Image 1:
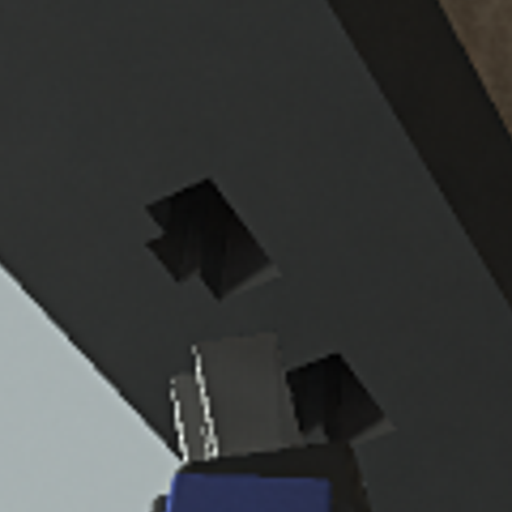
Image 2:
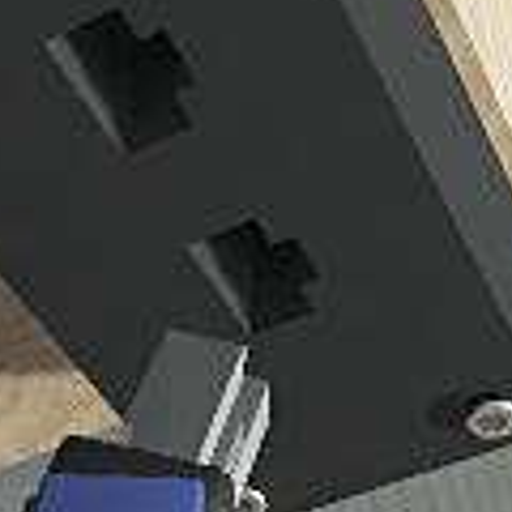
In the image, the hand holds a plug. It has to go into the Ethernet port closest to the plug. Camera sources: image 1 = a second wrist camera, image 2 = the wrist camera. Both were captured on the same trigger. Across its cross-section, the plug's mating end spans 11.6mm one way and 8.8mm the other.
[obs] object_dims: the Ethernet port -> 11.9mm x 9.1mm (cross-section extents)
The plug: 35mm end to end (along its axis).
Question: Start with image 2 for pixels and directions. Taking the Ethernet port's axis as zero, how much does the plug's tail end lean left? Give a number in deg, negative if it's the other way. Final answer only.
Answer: 14
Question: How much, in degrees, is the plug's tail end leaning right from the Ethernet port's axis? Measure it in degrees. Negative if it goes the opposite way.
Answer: -14
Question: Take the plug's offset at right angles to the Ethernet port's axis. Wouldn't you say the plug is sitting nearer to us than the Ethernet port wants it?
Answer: Yes
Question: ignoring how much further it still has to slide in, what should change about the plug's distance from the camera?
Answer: make it farther
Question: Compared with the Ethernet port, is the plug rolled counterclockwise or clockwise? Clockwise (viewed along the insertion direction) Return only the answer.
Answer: Clockwise
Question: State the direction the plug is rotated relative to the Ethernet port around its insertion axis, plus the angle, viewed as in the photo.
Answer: clockwise, 30°
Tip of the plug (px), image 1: (237, 386)
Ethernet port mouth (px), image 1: (214, 241)
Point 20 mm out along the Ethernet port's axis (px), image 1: (191, 400)
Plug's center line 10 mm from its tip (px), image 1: (257, 471)
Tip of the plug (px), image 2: (206, 386)
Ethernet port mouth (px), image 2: (252, 279)
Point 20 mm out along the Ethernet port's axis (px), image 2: (244, 438)
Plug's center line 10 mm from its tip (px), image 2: (171, 471)
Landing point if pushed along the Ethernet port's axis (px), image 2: (215, 260)
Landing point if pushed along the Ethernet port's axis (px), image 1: (252, 261)
